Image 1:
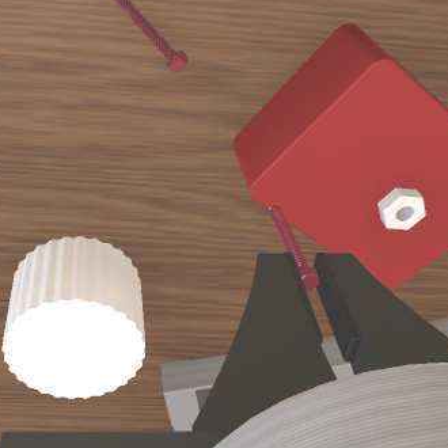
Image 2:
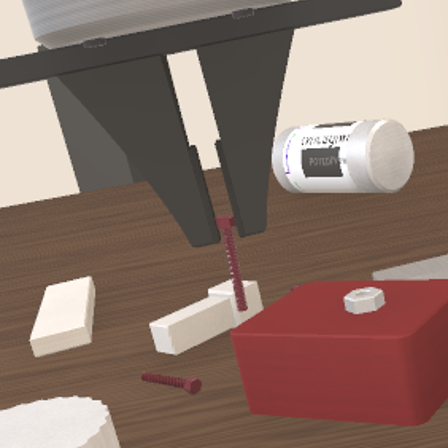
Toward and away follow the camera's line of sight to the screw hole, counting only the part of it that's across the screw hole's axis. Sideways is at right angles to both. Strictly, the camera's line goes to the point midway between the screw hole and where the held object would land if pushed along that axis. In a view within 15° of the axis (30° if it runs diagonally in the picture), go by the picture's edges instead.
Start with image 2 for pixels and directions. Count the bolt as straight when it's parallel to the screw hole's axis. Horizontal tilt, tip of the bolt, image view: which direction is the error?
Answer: Left
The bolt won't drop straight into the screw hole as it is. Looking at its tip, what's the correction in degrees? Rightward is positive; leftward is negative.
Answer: +3°
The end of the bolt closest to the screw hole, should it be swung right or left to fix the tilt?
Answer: It should be swung right.
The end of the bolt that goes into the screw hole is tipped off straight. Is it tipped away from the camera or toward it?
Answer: away
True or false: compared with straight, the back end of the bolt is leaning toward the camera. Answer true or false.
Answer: true
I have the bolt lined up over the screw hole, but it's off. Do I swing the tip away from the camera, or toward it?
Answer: Toward the camera.
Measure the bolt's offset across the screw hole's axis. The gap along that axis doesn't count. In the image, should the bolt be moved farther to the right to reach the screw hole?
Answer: Yes
